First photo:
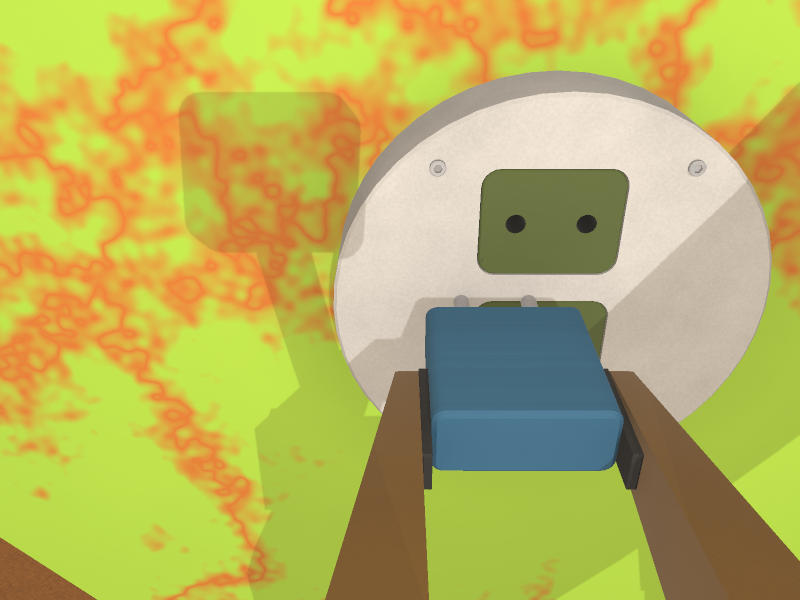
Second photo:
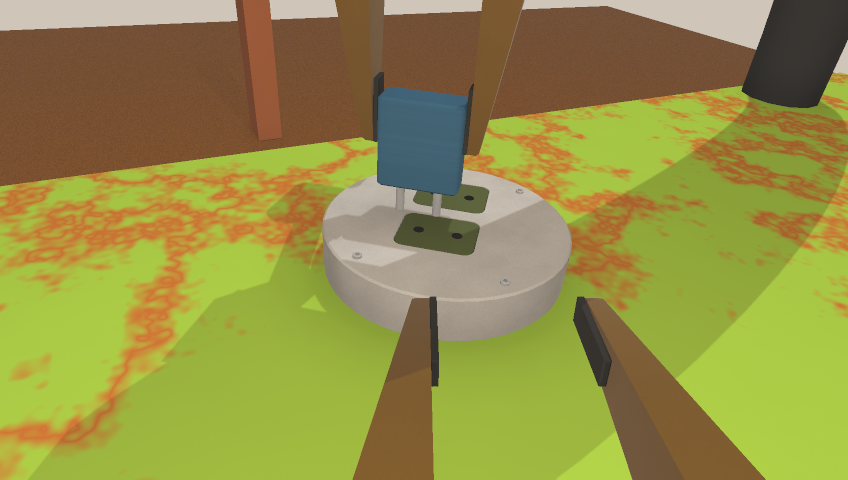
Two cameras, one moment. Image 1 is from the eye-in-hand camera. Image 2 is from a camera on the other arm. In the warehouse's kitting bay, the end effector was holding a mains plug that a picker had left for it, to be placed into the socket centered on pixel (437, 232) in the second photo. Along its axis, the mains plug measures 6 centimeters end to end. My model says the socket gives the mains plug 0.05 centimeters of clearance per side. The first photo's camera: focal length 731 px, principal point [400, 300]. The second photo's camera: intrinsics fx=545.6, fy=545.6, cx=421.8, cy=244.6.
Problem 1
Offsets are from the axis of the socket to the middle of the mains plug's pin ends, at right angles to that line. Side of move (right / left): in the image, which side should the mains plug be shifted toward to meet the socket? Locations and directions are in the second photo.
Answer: Right

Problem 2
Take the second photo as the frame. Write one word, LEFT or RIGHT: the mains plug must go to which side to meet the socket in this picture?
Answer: RIGHT

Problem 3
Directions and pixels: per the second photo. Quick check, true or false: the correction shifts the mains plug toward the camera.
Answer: True
